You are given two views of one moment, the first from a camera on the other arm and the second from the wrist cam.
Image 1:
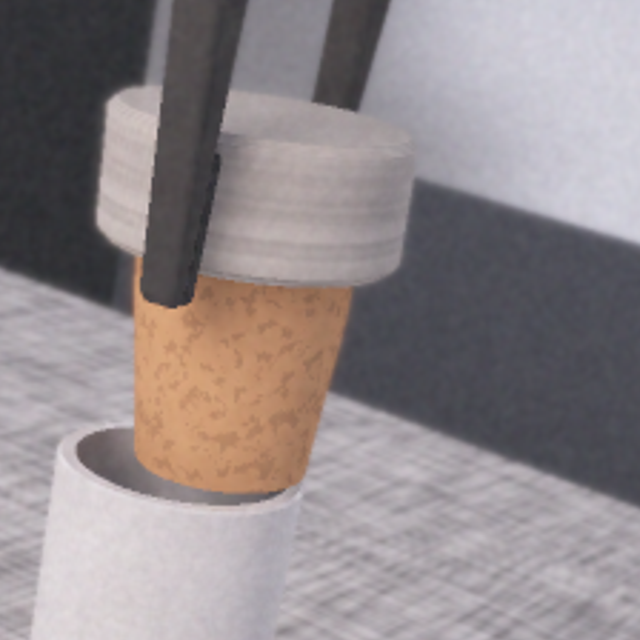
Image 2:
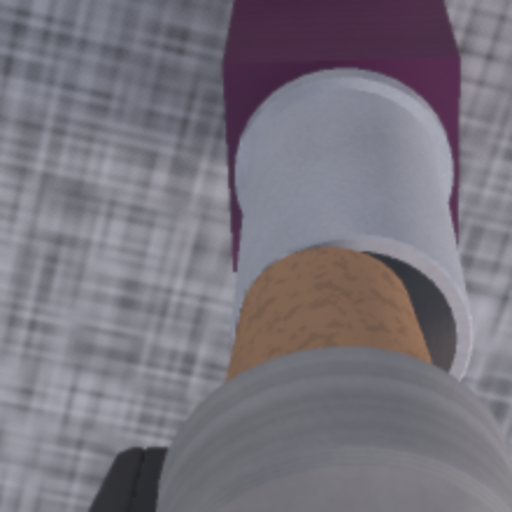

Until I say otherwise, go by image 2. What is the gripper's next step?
Tilt the held plug's rear end 2 deg closer to the camera, pivoting on its tip. Move the held plug 3 mm right and 4 mm farther from the camera. Then slide it straight in.
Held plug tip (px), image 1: (220, 460)
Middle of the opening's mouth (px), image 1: (182, 463)
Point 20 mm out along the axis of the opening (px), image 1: (208, 307)
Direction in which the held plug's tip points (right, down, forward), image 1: [-0.15, 0.93, 0.35]
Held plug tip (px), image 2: (326, 321)
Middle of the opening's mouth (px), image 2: (352, 342)
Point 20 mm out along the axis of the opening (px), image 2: (357, 455)
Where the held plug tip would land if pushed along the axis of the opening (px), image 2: (326, 317)
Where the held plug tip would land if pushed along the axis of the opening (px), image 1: (220, 465)
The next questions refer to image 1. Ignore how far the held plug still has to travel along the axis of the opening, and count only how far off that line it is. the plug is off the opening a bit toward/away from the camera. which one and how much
away, 2 mm
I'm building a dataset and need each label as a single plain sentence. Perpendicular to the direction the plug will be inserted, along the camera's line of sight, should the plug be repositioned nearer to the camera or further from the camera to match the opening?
It should be repositioned nearer to the camera.
